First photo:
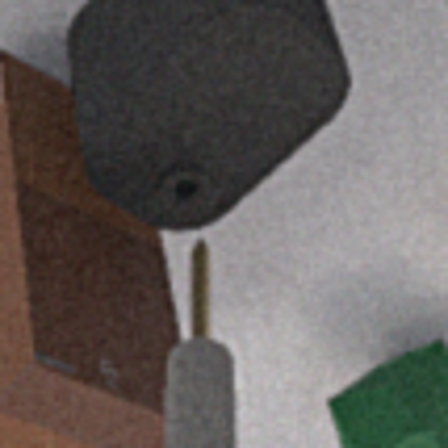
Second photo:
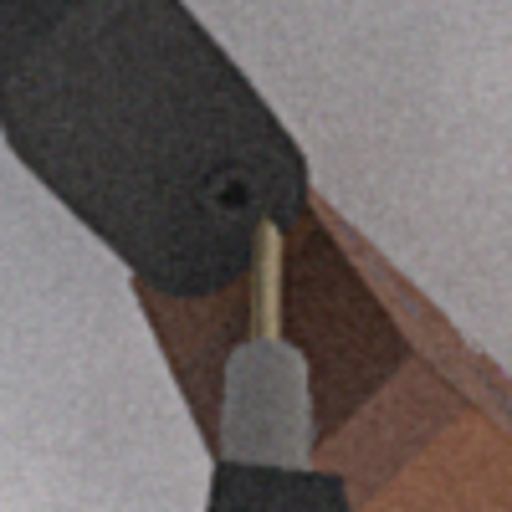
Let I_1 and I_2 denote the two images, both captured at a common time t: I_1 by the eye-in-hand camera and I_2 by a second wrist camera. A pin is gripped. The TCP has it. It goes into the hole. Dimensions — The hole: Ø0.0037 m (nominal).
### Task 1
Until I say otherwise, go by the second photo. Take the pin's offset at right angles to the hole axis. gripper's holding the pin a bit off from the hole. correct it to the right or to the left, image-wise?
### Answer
to the left

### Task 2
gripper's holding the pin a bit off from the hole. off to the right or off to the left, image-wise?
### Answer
to the right

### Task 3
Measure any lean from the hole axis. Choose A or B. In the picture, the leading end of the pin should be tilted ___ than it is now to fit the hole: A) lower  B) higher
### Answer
A

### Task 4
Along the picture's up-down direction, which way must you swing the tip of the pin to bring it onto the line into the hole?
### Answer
Downward

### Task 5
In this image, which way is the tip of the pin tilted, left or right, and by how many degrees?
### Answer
Right, 15 degrees

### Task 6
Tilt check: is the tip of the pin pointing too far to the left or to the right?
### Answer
right

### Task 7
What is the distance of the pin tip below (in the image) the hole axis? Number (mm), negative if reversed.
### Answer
-0.9
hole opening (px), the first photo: (185, 192)
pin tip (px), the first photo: (201, 238)
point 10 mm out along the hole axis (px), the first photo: (195, 239)
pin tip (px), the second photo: (265, 217)
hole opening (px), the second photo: (236, 198)
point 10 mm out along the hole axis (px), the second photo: (257, 230)
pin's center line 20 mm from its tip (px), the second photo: (265, 310)
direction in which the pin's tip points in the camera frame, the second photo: [0.00, -0.69, 0.73]
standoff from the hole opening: 8.5 mm
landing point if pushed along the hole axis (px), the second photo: (247, 190)
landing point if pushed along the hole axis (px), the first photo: (192, 197)

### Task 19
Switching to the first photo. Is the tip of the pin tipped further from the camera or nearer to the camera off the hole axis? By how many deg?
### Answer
15° further

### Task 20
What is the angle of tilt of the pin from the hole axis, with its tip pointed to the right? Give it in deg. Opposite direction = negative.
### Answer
+6
